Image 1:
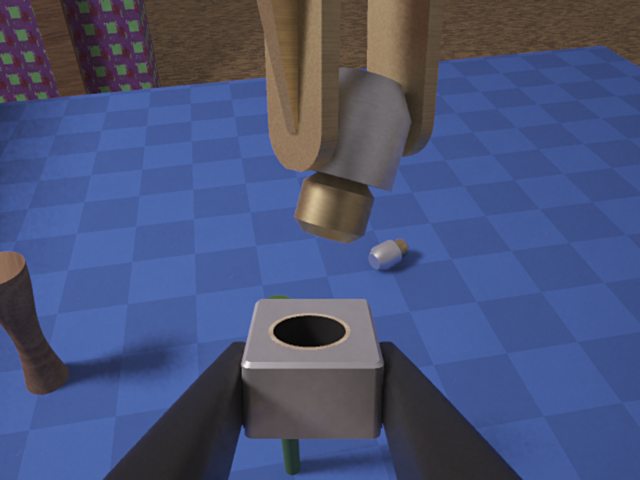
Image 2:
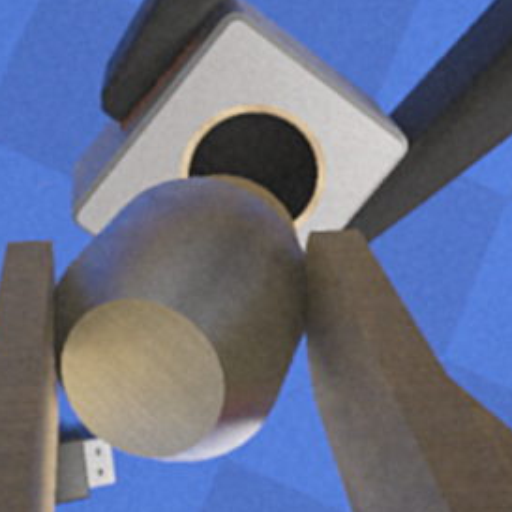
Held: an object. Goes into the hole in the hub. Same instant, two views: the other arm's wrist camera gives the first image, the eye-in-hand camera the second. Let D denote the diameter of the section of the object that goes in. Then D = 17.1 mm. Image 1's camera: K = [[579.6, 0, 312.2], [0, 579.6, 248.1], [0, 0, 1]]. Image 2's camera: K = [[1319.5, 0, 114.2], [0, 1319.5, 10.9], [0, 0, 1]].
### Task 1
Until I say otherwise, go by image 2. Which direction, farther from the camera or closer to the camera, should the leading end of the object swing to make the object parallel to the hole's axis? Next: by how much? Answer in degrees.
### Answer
Closer, 7 degrees
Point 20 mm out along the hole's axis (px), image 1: (309, 251)
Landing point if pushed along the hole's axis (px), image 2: (213, 177)
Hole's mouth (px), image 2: (253, 174)
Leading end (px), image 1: (326, 236)
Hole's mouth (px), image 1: (309, 330)
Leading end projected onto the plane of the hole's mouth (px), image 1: (325, 324)
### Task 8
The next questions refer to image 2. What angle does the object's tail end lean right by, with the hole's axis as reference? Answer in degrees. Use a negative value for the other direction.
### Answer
-17
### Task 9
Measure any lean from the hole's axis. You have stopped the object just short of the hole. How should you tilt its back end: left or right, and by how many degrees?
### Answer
Right, 17°
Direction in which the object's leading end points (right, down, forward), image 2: [0.30, -0.18, 0.94]
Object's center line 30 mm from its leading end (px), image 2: (162, 345)
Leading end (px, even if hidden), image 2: (231, 239)
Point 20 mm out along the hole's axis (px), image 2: (273, 228)
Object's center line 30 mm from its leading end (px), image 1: (360, 110)
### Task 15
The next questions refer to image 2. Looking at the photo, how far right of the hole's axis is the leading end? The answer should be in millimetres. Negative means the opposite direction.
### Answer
-5
